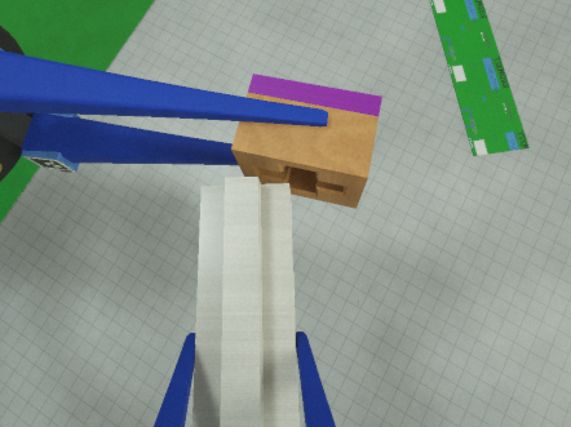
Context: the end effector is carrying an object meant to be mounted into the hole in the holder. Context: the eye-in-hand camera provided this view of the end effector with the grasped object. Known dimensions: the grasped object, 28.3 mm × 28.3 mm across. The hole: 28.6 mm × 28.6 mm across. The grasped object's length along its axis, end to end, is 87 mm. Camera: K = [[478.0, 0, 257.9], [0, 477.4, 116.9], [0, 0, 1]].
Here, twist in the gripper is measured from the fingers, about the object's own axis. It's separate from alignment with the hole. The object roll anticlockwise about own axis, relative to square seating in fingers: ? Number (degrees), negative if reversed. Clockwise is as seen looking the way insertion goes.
6
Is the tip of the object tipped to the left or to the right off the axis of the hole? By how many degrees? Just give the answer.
Left, 15 degrees
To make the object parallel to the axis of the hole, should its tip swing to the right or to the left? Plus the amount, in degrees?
Right, 15 degrees
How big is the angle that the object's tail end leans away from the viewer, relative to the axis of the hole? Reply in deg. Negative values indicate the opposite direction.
-2
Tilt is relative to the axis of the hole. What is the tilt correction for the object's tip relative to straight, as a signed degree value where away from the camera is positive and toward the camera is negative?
-2°
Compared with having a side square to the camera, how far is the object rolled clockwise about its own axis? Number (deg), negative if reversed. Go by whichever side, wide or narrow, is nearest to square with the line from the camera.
-7
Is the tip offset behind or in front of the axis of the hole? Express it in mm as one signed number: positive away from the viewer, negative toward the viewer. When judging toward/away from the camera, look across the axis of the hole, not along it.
1.7
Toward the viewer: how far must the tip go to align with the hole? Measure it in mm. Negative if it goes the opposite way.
1.7
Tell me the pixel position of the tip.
(246, 188)
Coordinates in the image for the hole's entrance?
(299, 181)
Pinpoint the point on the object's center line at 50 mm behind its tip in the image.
(246, 359)
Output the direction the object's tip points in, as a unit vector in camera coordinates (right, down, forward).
[-0.01, -0.92, 0.39]
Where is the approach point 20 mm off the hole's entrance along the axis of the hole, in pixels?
(285, 242)
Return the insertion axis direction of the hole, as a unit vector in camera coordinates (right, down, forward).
[0.25, -0.90, 0.36]
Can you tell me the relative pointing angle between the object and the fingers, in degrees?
54 degrees
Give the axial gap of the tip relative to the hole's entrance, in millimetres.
6.2 mm
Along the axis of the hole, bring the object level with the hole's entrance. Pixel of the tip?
(251, 170)
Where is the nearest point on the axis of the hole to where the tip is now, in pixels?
(295, 200)
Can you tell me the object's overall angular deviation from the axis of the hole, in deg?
15 degrees
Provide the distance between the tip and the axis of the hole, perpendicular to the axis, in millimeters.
16.3 mm
